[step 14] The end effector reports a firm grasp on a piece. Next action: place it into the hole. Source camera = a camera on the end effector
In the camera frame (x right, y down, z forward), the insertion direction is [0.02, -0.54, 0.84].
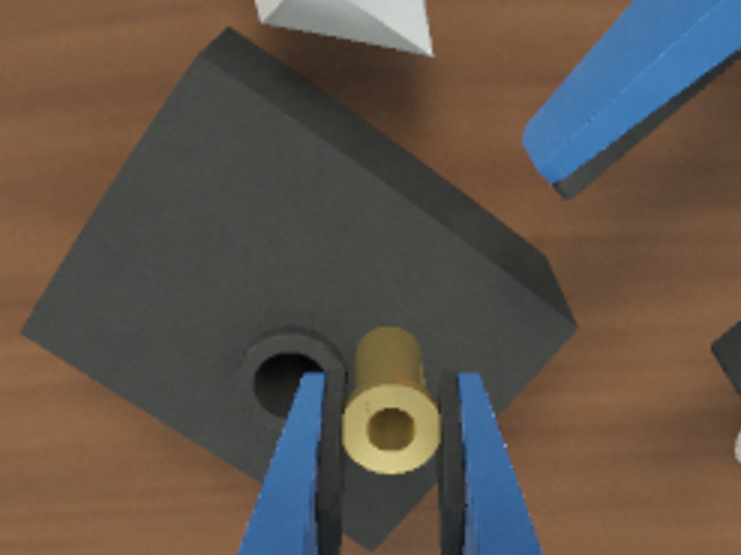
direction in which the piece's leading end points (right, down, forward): [0.02, -0.54, 0.84]
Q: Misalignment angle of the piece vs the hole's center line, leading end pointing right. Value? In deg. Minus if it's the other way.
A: 0
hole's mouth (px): (290, 386)
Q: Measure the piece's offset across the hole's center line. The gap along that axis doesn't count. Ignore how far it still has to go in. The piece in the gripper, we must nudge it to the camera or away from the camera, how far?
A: Away from the camera, 7.9 mm.
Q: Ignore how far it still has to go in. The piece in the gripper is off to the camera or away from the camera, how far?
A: To the camera, 7.9 mm.
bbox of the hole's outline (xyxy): [253, 351, 328, 419]
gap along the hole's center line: 6.0 mm
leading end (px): (388, 356)
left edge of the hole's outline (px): (253, 384)
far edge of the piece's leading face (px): (386, 385)
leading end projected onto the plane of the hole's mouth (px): (387, 336)
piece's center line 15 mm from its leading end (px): (390, 413)
